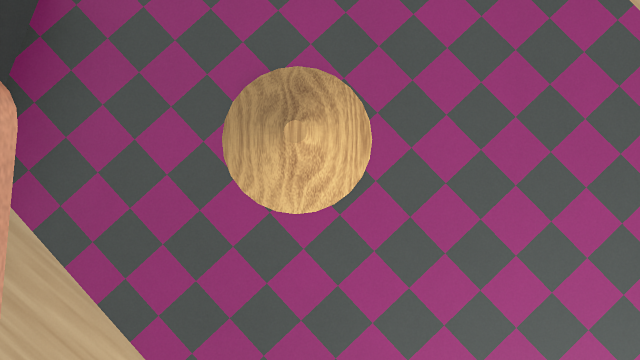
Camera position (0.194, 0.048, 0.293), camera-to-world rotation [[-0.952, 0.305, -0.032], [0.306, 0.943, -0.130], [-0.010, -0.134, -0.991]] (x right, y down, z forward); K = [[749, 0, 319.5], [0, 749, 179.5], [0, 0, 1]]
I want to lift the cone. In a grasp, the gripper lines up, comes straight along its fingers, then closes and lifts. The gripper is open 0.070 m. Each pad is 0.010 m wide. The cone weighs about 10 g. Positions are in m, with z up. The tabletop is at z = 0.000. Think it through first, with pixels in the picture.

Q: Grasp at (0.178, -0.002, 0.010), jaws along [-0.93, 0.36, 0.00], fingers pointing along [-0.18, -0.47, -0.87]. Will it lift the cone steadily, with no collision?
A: Open fingertips: (235, 137) and (417, 148)
Their height above the table: 0.010 m
Way in: clear.
The fingers overlap it by 0.005 m from their tips.
They meet a corner or a slope.
That's too steep for friction to hold.
Answer: No
